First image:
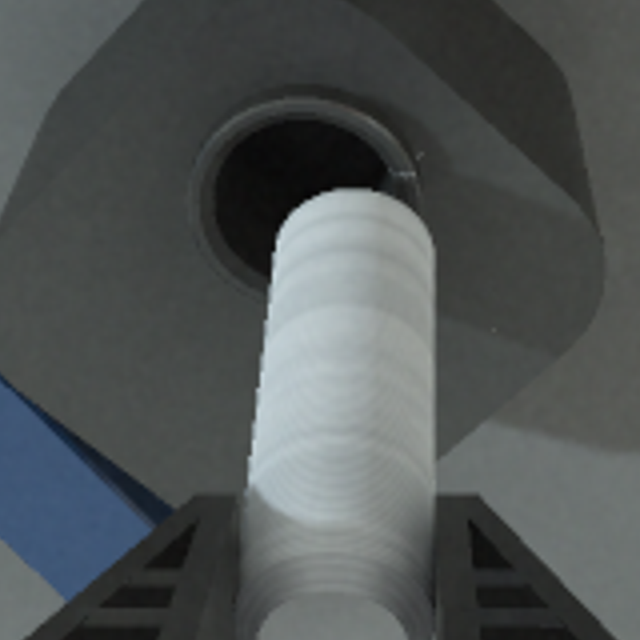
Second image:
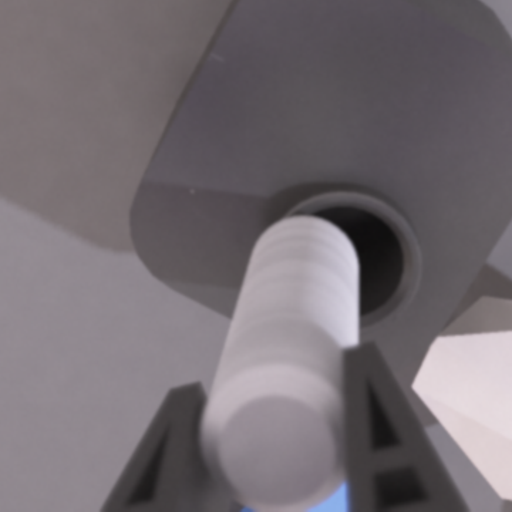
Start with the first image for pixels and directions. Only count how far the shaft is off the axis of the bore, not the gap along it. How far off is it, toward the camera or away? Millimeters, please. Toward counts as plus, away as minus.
-2.2 mm

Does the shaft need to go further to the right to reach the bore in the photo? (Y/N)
N

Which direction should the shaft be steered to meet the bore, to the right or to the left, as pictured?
It should be steered to the left.

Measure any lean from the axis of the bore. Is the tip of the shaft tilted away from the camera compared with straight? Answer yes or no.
no

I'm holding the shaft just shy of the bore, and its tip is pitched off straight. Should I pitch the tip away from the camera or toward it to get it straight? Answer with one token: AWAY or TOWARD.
AWAY

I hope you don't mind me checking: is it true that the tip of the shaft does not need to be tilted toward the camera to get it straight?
Yes
